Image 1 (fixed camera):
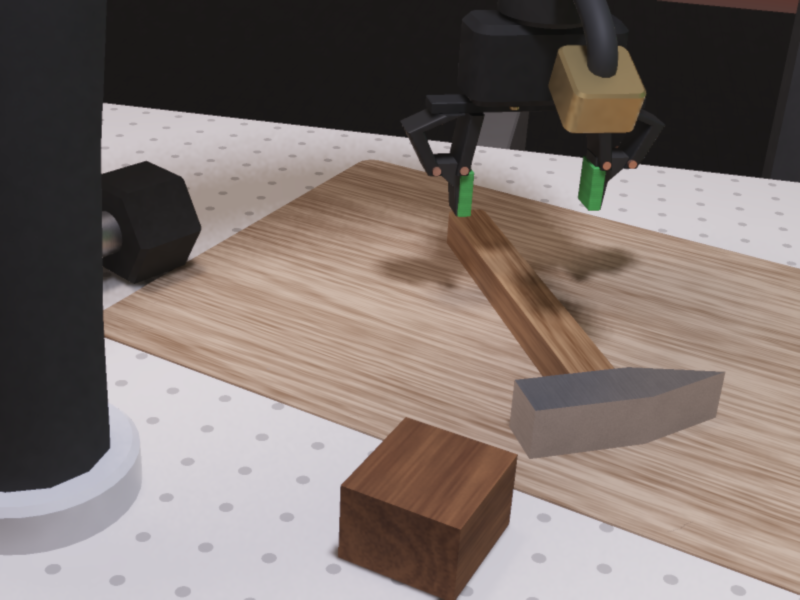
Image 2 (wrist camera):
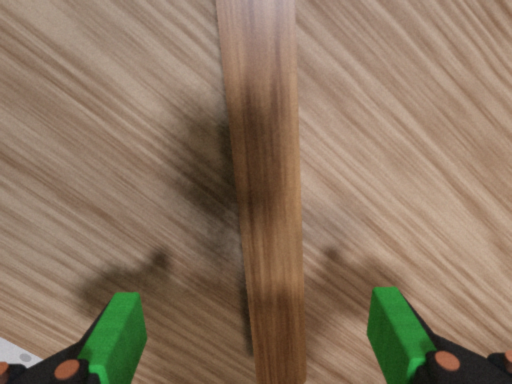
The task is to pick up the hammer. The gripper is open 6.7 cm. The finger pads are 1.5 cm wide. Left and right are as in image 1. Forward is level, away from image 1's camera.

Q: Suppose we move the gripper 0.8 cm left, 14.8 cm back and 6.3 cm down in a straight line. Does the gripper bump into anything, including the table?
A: Yes.
